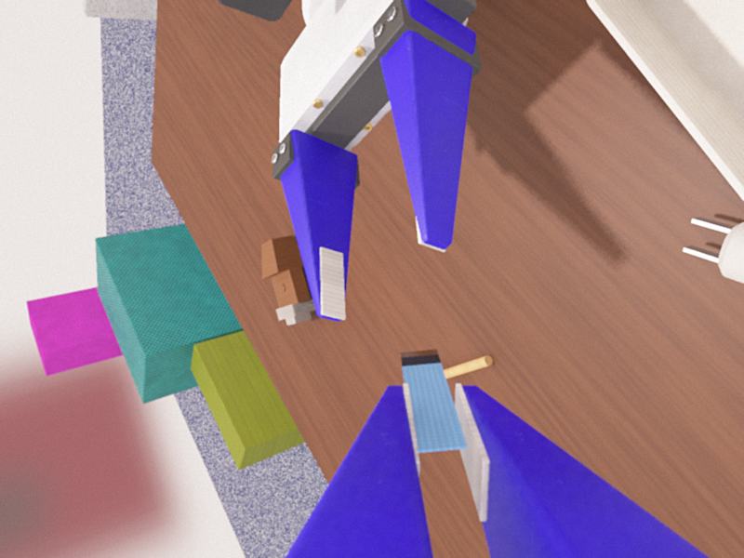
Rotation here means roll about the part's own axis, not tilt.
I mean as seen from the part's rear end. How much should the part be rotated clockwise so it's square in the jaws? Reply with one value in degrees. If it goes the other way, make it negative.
6
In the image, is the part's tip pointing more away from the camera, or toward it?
Away
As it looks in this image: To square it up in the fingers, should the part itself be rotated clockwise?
Yes
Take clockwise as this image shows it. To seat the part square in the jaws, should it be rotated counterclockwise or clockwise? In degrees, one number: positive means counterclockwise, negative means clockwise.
-6
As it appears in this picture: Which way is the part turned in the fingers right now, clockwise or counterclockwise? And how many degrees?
Counterclockwise, 6°
